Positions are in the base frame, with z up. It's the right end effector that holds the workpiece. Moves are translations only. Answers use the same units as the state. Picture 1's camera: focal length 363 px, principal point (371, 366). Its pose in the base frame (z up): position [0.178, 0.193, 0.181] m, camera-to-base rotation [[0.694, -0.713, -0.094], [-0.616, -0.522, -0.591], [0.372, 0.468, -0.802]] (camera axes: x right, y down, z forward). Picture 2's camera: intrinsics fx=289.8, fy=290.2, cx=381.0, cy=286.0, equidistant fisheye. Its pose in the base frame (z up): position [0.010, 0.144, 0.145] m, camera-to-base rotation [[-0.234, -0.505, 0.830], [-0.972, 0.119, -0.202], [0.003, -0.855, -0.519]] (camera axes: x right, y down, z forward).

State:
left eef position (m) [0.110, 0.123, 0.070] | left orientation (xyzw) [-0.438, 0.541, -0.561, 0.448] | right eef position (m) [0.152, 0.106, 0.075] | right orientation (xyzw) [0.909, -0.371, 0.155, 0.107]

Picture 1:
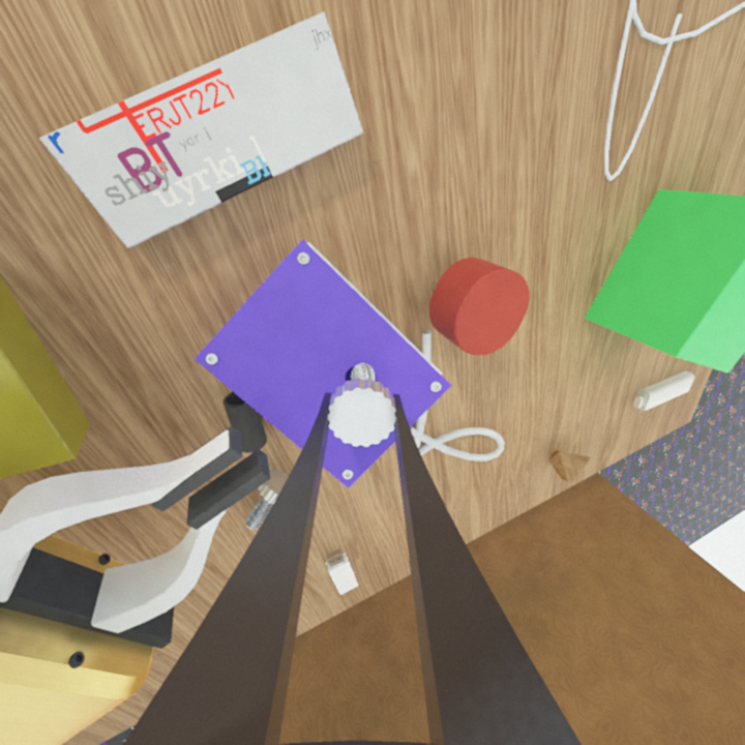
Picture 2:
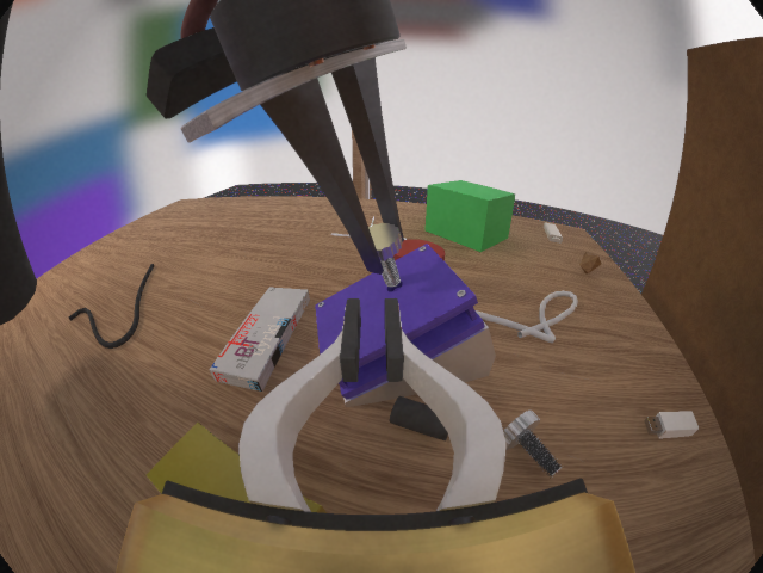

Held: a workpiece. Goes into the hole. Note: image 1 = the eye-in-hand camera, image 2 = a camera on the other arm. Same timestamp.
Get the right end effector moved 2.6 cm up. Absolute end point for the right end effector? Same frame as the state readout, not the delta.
[0.152, 0.106, 0.101]
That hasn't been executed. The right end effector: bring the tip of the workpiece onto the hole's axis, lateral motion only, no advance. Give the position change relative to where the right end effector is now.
[-0.004, 0.000, 0.000]
